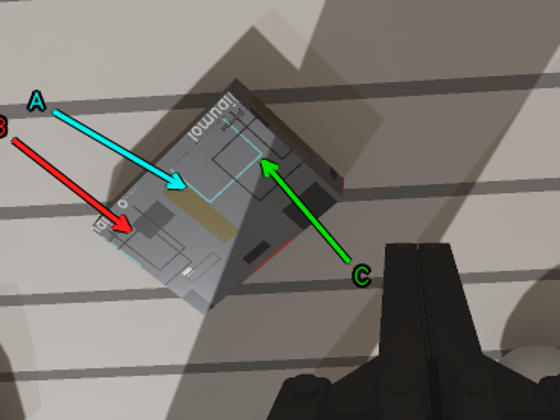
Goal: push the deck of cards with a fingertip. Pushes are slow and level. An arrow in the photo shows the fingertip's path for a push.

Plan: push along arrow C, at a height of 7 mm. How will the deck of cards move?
It slides, and turns counterclockwise by about 40° (seen from above).
